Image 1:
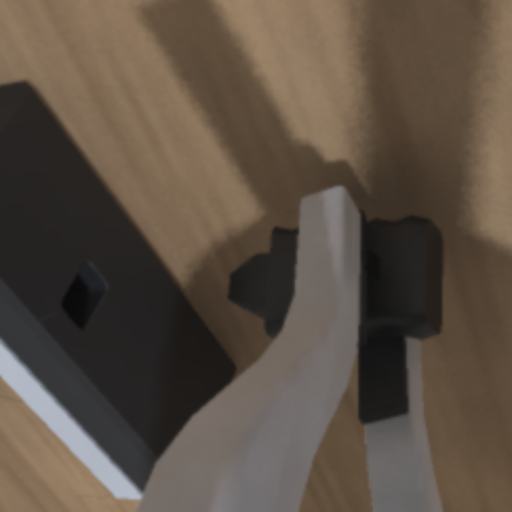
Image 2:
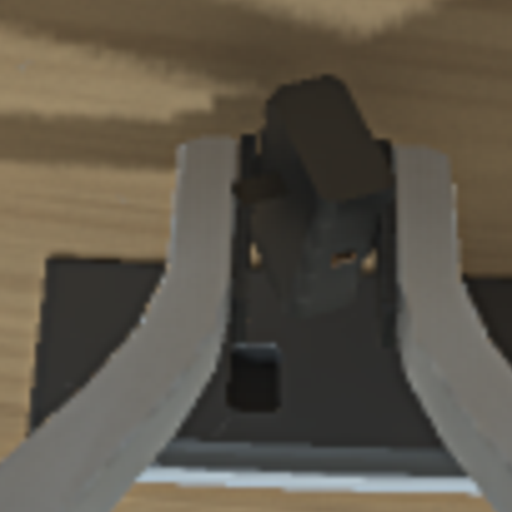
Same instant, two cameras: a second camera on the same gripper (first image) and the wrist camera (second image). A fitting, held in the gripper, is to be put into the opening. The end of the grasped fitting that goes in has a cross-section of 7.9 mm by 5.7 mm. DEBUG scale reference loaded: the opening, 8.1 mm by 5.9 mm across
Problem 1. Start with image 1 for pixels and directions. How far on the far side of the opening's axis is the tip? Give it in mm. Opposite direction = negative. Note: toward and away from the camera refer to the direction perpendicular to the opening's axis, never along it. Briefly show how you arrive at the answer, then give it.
Image 1: tip at [233, 288], opening at [85, 295]
Image 2: tip at [287, 285], opening at [254, 378]
Let g be the gap along the axis, d the offset away from image 1's camera, and s the offset downward in image 1
s ≈ 0.1 mm
In image 1 it looks 19.1 mm out along the axis: 0.74 g + 0.68 d = 19.1
In image 2 it looks 2.9 mm across the axis (right is positive): 0.73 d + 0.68 s = 2.9
Solving: g = 22.2 mm, d = 3.9 mm
So: +3.9
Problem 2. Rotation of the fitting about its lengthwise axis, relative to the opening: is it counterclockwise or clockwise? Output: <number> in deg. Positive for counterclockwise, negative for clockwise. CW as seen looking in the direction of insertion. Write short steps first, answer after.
Across its tip, its midline runs from [232, 302] to [234, 275]
Matched to the opening, that would run from [229, 299] to [237, 278]
So it's rolled about 24° counterclockwise
So: +24
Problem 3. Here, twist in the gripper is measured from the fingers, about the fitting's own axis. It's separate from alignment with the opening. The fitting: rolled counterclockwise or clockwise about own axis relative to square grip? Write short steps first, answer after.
Across its tip, its midline runs from [232, 302] to [234, 275]
Square in the fingers, that would run from [229, 299] to [237, 278]
So it's rolled about 24° counterclockwise
So: counterclockwise
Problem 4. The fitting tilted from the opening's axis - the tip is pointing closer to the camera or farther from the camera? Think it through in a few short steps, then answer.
Tip at [233, 288]
20 mm back along its center line: [375, 279]
If it were straight, that would be at [366, 282]
The difference has a component of 10.9 px farther from the camera
At about 3.74 px/mm, that's 10.9 / 3.74 = 2.9 mm
Its tail end leans asin(2.9 / 20) = 8° that way, so its tip points closer to the camera
So: closer
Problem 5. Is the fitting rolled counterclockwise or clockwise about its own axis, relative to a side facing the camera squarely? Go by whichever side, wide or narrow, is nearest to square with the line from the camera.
clockwise
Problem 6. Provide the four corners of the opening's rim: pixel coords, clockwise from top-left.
[87, 259], [109, 287], [83, 332], [60, 304]
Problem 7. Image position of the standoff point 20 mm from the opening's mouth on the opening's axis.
[200, 289]
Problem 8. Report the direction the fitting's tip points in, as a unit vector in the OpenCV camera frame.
[-0.93, 0.10, 0.36]
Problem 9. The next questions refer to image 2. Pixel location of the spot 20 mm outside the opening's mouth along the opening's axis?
[258, 315]
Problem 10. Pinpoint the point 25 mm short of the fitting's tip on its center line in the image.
[327, 153]
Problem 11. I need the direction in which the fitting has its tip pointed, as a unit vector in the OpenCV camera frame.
[-0.14, 0.63, 0.77]
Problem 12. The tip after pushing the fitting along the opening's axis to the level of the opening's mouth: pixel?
[279, 359]
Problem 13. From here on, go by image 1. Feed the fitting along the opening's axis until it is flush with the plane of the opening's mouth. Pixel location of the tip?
[104, 295]
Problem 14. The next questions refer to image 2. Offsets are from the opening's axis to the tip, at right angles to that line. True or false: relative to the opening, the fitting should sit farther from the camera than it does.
False
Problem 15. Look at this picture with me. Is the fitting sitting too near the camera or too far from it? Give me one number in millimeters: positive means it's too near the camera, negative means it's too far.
-2.7 mm
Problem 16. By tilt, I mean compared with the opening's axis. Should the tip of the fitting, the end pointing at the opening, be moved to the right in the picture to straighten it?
Yes
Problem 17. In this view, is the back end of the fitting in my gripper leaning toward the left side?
No
